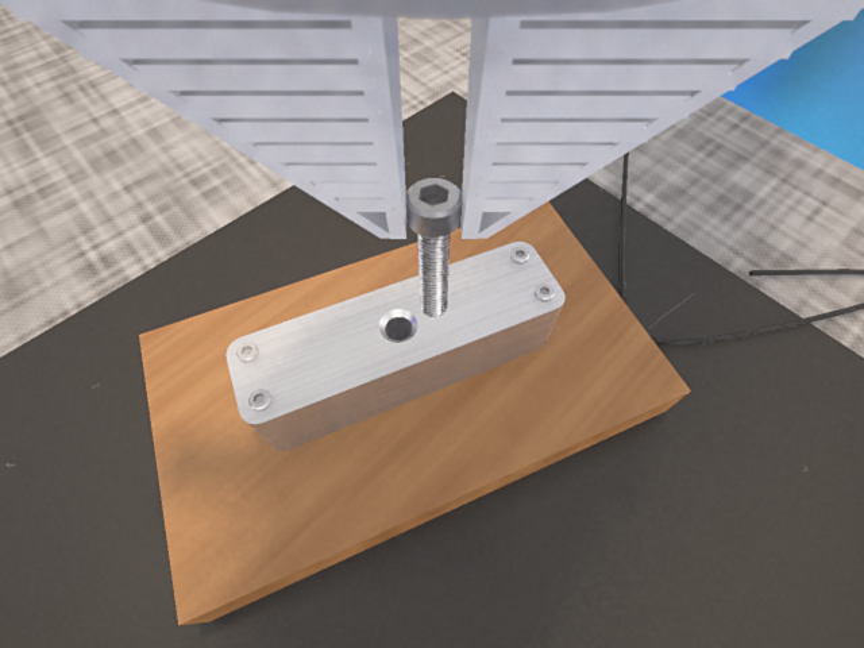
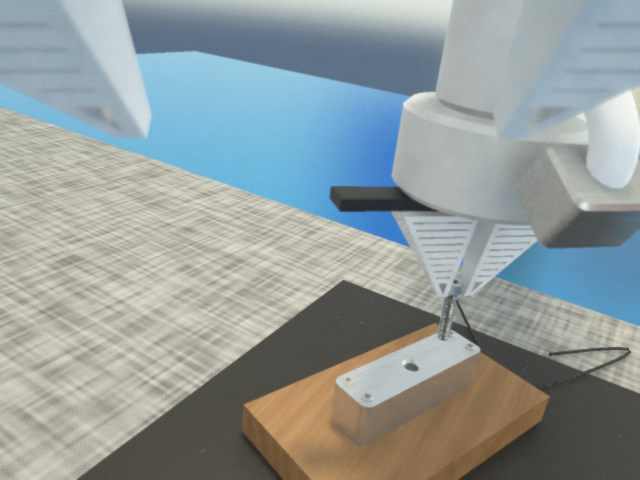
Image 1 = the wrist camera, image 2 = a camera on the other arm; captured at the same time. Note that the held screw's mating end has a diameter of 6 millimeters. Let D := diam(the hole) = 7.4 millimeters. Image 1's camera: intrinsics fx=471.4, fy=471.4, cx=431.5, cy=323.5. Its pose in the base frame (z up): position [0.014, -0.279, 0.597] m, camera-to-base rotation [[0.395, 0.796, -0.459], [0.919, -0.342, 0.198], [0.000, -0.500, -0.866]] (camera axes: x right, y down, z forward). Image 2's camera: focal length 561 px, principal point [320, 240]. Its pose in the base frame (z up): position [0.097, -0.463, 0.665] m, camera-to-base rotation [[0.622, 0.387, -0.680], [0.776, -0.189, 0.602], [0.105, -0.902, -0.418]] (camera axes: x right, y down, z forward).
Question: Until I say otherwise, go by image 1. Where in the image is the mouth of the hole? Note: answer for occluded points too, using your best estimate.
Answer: [398, 325]

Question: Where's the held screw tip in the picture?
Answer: [433, 306]

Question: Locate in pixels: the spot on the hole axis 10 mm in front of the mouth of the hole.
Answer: [395, 305]

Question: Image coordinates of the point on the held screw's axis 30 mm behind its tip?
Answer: [433, 200]

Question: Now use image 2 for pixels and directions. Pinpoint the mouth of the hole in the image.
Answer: [411, 365]

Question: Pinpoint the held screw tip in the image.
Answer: [442, 337]

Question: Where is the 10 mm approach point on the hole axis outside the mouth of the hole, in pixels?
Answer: [415, 349]

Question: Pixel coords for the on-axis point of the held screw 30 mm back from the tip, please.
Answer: [453, 283]

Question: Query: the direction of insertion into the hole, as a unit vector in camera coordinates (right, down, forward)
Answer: [-0.10, 0.90, 0.42]

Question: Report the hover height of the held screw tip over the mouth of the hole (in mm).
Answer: 21.6 mm

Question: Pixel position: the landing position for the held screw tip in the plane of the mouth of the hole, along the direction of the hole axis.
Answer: [434, 372]

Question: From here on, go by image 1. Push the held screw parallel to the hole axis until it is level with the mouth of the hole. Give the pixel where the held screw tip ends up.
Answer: [433, 351]

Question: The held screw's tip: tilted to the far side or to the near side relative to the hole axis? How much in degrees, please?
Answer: near side, 3°

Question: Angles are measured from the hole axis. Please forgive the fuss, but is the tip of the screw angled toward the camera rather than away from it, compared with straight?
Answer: Yes

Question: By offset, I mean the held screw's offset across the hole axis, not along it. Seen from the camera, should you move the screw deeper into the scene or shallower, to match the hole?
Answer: Deeper

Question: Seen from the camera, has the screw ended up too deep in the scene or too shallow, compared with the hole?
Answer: Too shallow

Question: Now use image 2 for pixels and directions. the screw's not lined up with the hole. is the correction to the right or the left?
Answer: to the left

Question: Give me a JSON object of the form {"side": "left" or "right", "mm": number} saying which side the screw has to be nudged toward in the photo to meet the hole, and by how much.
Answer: {"side": "left", "mm": 11.9}
